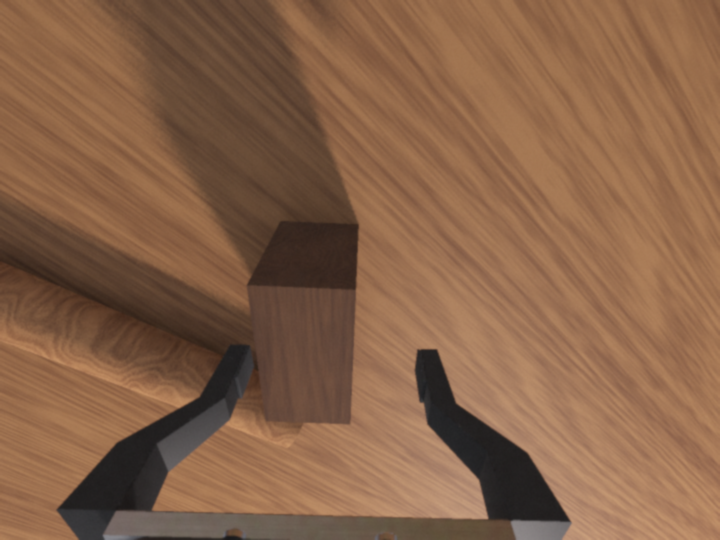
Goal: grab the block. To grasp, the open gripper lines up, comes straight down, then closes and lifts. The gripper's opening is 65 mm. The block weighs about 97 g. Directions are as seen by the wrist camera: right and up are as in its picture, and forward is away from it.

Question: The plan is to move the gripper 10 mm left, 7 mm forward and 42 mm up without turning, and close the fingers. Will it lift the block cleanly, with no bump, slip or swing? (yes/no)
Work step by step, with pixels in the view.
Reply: Open fingertips: (232, 250) and (388, 254)
Their height above the table: 30 mm
Way in: clear.
The fingers overlap it by 28 mm from their tips.
Width at the pads: 37 mm
Once gripped, the pads press on it head-on.
Weight: about 97 g
Center of mass: (314, 318), 35 mm horizontally from the middle of where it's gripped
The pads can hold that.
Answer: yes

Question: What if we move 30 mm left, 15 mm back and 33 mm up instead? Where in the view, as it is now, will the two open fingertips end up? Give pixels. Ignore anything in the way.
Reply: (154, 273) and (336, 278)

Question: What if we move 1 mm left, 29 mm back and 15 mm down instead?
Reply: (220, 423) and (425, 428)

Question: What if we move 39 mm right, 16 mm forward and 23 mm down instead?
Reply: (350, 399) and (498, 403)

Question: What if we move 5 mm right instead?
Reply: (263, 355) and (427, 359)
